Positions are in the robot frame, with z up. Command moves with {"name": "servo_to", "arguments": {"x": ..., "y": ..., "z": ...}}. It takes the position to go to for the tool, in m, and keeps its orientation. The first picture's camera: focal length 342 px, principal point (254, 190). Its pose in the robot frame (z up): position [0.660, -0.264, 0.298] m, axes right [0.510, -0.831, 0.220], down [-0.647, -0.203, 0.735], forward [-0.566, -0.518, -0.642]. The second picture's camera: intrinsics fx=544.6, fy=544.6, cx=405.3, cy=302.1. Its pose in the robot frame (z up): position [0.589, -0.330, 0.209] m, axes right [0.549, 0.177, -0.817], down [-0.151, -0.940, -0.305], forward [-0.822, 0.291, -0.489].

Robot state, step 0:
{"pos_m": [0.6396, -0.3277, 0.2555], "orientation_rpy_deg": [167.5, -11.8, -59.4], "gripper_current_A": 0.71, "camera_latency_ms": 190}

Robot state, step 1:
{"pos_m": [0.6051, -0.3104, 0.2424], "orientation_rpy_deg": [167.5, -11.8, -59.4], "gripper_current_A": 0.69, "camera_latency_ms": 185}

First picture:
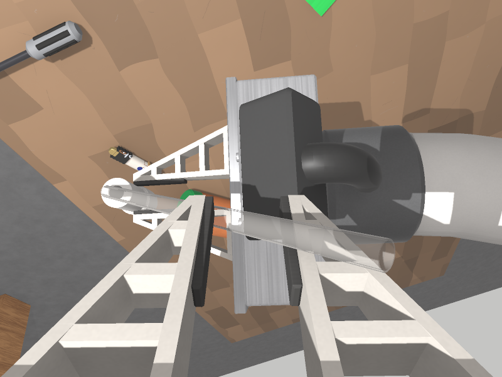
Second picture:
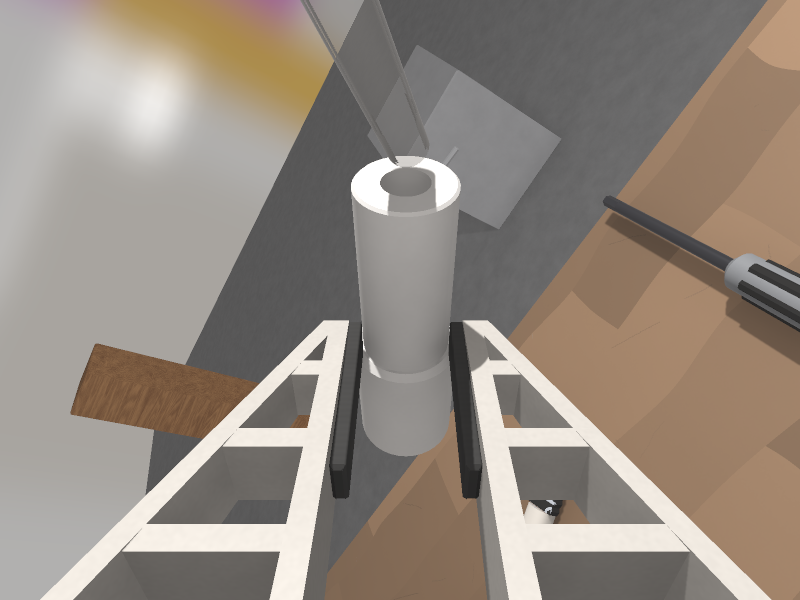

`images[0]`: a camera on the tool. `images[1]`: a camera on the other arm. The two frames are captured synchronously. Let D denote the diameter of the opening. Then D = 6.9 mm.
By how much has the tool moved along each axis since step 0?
[-0.0345, 0.0173, -0.0131]
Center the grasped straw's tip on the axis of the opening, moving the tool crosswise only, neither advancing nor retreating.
{"name": "servo_to", "arguments": {"x": 0.6066, "y": -0.3134, "z": 0.2430}}
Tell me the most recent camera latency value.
185 ms
